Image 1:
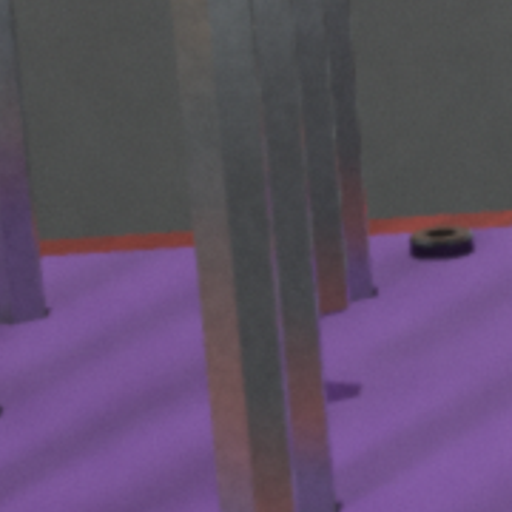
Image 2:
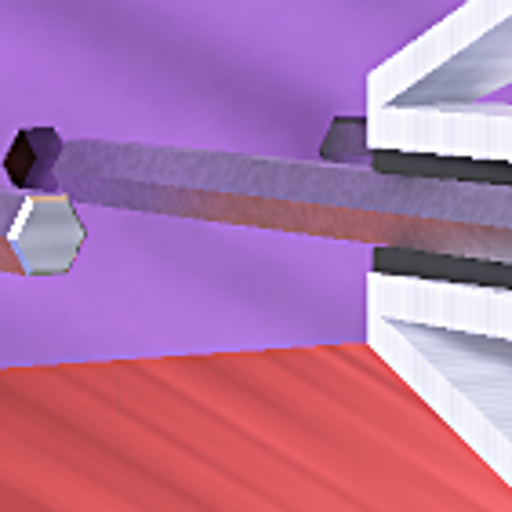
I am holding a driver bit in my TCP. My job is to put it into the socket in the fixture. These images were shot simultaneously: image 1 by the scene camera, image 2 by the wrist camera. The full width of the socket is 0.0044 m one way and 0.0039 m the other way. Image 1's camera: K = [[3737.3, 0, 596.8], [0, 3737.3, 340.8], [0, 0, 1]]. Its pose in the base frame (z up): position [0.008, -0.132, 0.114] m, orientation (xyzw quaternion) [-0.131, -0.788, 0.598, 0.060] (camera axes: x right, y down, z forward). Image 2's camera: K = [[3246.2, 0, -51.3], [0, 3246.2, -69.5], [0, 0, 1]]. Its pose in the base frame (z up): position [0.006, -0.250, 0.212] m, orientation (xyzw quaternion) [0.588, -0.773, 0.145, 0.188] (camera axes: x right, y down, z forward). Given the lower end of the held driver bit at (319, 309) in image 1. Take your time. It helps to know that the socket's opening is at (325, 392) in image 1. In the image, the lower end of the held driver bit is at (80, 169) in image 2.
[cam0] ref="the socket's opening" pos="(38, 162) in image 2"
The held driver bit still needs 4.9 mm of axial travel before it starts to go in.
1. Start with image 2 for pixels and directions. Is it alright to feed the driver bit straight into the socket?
Yes. It's lined up and straight, so guide it straight in.
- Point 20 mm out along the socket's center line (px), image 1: (295, 44)
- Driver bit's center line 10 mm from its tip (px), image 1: (304, 136)
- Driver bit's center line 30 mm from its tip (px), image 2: (403, 208)
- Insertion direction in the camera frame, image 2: [-0.46, 0.00, 0.89]
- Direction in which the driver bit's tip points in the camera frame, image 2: [-0.46, 0.00, 0.89]
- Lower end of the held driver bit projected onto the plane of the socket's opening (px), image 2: (37, 163)
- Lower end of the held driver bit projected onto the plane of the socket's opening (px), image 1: (327, 392)
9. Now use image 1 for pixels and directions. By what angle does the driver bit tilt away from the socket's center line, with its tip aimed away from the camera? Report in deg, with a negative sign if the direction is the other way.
0
